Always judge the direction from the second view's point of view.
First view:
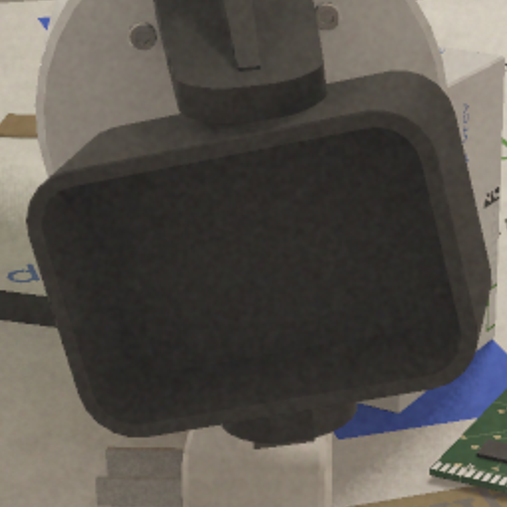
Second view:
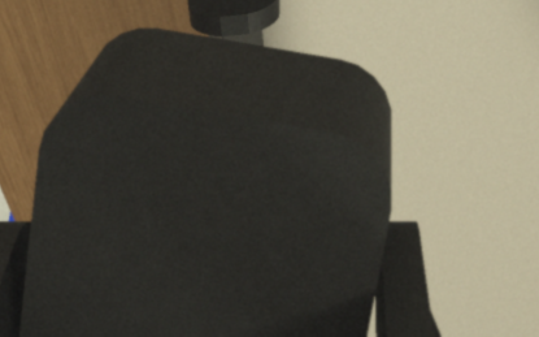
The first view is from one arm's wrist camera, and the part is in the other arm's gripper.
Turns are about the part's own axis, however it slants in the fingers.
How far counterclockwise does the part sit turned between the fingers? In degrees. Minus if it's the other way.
-9
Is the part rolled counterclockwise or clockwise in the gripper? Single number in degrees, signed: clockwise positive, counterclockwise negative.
9
